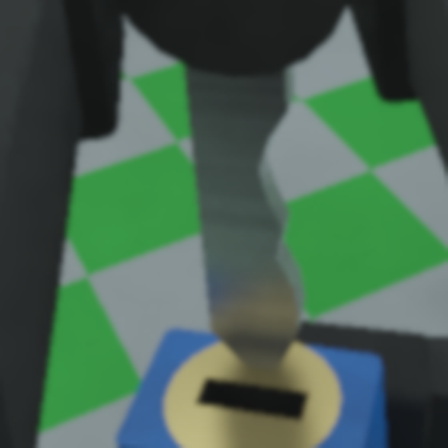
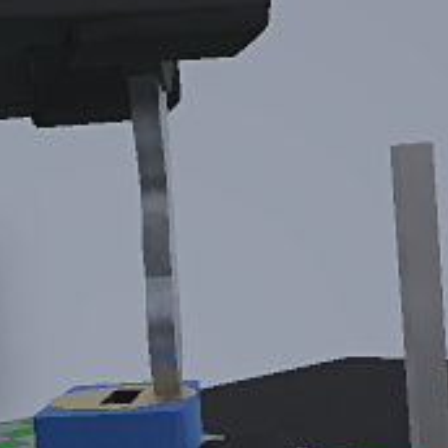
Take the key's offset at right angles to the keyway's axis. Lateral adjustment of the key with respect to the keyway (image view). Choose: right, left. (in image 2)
Left

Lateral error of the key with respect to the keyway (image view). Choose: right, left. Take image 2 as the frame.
Right

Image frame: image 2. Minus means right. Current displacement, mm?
-4.4 mm
